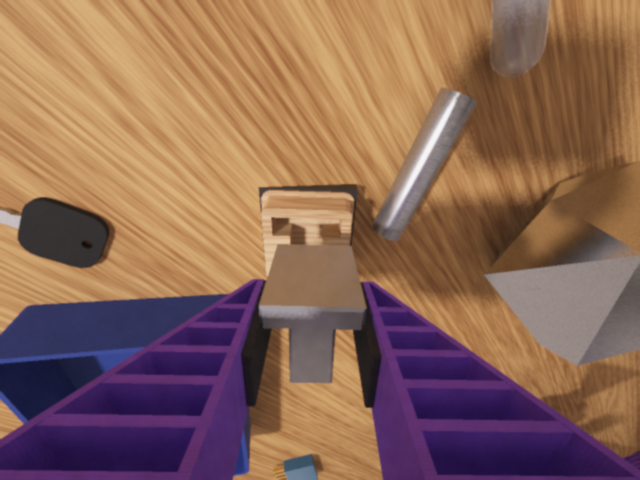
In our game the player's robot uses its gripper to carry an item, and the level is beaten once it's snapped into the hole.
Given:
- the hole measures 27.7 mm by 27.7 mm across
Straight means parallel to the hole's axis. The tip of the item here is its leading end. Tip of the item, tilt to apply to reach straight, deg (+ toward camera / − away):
9°

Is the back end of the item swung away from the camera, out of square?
No

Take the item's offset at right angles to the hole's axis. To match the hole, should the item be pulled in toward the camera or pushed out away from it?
Pulled in

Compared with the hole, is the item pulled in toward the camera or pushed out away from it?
Pushed out

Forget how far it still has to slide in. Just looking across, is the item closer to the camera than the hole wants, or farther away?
farther away

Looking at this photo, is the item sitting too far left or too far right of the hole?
It's sitting too far right.

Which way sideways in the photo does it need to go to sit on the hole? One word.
left
